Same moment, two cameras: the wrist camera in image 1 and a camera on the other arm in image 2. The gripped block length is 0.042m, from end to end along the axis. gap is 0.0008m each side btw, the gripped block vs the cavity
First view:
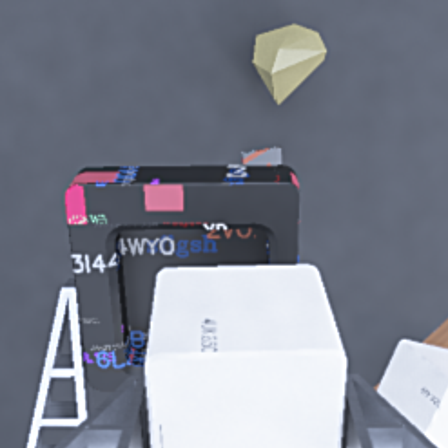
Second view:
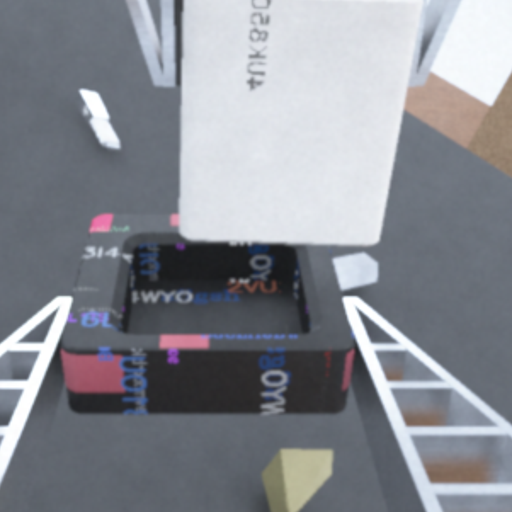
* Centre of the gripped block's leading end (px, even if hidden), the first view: (238, 337)
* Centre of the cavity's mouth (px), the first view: (193, 304)
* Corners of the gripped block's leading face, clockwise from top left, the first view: (160, 270), (315, 266), (310, 399), (168, 403)
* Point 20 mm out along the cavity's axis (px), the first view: (189, 339)
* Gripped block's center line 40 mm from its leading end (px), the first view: (246, 431)
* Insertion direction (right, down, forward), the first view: [0.01, -0.51, 0.86]
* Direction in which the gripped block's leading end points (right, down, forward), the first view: [-0.03, -0.51, 0.86]
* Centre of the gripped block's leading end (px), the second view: (272, 201)
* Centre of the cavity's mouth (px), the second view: (215, 277)
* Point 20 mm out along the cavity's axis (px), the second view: (215, 190)
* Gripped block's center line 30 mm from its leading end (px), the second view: (287, 46)
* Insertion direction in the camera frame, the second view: [0.00, 0.83, 0.56]
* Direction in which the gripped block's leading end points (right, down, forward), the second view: [-0.04, 0.83, 0.56]
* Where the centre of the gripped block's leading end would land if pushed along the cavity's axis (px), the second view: (268, 279)
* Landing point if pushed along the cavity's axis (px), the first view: (238, 306)
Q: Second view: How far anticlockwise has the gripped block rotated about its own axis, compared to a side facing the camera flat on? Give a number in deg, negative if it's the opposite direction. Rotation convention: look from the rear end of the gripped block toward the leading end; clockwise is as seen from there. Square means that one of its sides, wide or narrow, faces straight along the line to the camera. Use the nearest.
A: 6.4
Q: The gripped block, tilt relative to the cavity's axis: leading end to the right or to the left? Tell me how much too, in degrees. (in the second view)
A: Left, 2.1°
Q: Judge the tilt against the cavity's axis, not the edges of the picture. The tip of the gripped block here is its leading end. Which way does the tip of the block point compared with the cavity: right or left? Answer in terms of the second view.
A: Left
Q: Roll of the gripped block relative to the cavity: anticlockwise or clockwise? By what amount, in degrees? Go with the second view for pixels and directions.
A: 0.0°
